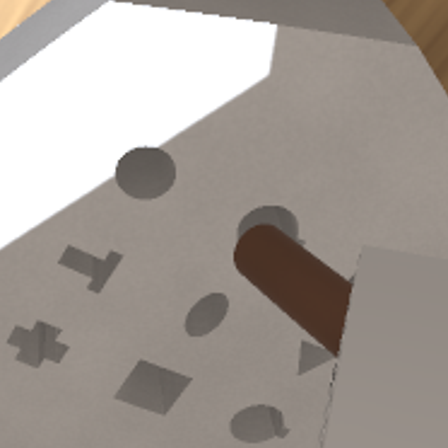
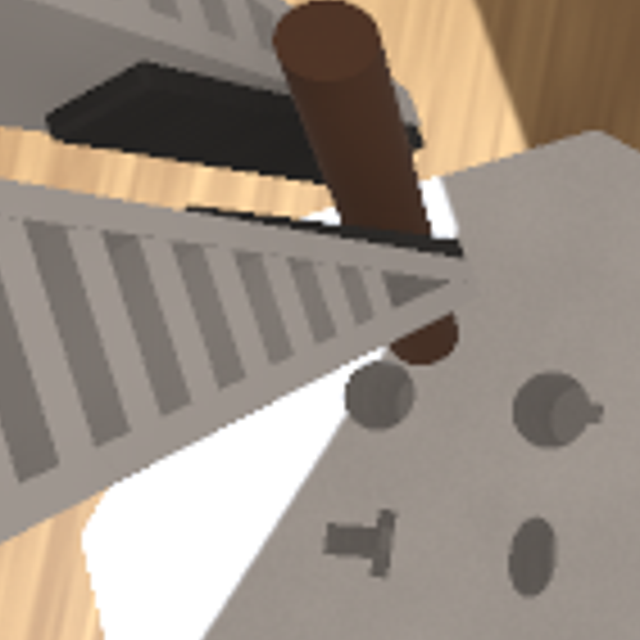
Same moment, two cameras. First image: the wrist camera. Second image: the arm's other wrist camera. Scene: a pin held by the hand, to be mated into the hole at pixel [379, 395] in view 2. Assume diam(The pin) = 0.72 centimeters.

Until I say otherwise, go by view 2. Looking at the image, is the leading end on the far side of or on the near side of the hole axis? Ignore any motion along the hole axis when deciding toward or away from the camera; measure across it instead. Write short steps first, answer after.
View 2: leading end at [422, 334], hole at [379, 395]
View 1: leading end at [259, 251], hole at [145, 173]
Let g be the gap along the axis, d the offset away from view 2's camera, and s the offset downward in view 2
s ≈ -7.8 mm
In view 2 it looks -2.8 mm out along the axis: 0.4 g + 0.91 d + 0.05 s = -2.8
In view 1 it looks 10.5 mm out along the axis: 0.51 g - 0.58 d + 0.63 s = 10.5
Solving: g = 18.1 mm, d = -10.6 mm
So: Near side
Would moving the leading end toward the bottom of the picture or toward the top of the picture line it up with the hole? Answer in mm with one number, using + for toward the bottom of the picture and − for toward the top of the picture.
7.8
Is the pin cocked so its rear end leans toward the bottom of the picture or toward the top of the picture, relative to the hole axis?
Up
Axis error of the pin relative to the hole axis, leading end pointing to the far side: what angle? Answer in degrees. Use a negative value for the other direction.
9
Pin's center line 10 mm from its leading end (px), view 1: [302, 286]
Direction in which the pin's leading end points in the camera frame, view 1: [-0.61, -0.28, 0.74]
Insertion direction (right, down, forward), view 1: [-0.29, -0.47, 0.84]
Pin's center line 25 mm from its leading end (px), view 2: [387, 224]
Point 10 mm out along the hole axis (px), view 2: [340, 387]
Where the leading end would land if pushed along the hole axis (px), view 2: [483, 353]
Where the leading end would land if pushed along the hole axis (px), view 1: [239, 175]
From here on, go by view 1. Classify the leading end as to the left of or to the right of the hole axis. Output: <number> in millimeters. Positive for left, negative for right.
-12.9
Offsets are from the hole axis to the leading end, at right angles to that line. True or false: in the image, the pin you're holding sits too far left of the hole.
False
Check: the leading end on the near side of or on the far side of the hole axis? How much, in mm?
2.8 mm to the far side
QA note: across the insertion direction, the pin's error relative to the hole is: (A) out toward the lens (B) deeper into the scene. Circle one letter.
B
